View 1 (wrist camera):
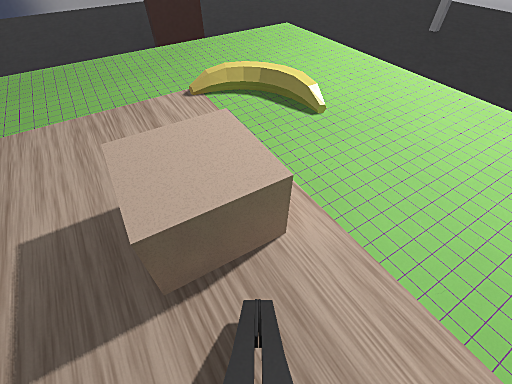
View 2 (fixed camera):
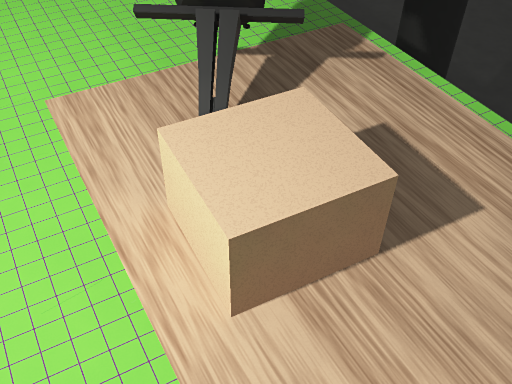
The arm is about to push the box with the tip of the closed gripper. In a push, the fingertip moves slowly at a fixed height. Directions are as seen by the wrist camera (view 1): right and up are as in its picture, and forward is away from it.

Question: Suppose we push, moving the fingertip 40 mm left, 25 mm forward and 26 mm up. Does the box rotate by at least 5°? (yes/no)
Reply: yes

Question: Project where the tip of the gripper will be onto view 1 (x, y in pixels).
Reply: (193, 244)

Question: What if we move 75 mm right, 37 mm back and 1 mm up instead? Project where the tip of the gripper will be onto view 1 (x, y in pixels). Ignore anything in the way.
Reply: (451, 343)

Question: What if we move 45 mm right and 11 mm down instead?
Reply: (343, 324)
